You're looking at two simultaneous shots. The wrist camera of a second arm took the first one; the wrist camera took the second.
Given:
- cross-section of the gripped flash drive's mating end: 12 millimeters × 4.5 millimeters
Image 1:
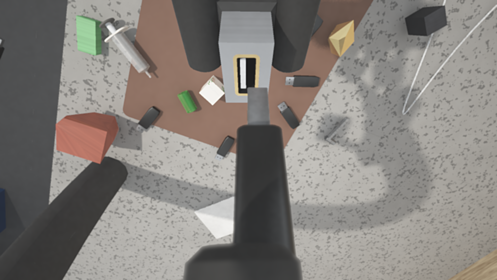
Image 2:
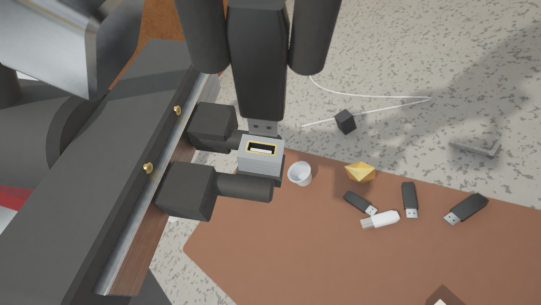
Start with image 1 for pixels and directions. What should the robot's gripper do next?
Swing the gripped flash drive's back end 3° further from the camera, pivoting on its tip. Move the gripped flash drive 2.5 mm to the left and 0.7 mm nearer to the camera. Then push it straight in.

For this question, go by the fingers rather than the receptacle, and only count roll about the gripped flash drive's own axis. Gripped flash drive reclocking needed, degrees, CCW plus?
+10°

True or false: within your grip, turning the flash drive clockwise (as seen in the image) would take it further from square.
True
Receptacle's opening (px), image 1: (246, 77)
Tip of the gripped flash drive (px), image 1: (256, 105)
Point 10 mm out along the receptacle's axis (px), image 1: (246, 106)
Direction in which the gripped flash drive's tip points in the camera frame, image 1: [-0.01, -0.83, 0.56]
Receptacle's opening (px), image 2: (261, 148)
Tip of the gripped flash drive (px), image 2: (263, 131)
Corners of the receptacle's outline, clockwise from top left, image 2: (249, 141), (275, 145), (273, 154), (246, 150)
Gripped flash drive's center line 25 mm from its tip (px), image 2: (261, 85)
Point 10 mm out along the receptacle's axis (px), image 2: (261, 134)
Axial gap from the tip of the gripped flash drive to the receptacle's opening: 9.3 mm
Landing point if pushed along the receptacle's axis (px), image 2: (263, 143)
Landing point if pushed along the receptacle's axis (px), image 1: (255, 78)

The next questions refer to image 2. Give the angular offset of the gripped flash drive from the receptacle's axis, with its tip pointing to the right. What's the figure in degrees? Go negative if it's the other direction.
3

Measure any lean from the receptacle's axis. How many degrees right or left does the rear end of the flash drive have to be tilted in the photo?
3° right.
